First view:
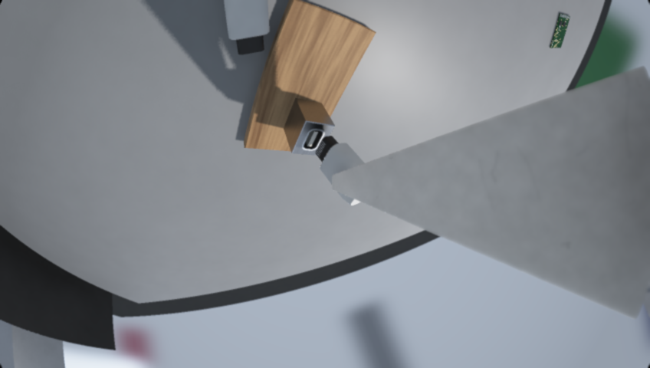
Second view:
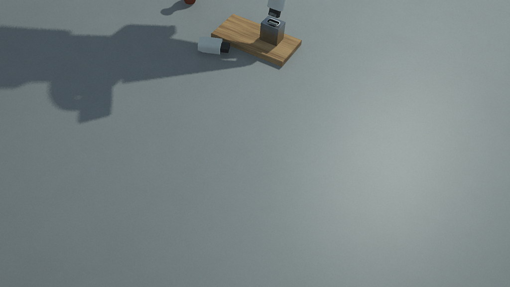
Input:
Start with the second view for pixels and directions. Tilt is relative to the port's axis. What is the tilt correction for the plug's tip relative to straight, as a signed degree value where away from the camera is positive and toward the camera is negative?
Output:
+15°
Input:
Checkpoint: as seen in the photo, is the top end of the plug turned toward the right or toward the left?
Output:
right
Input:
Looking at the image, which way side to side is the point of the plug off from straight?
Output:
Left
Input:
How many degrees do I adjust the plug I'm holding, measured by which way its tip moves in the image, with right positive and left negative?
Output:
6°
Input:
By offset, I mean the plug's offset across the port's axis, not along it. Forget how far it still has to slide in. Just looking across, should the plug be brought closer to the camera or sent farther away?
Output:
closer
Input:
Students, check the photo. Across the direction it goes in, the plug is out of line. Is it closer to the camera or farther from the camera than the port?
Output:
Farther
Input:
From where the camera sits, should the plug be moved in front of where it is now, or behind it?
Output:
in front
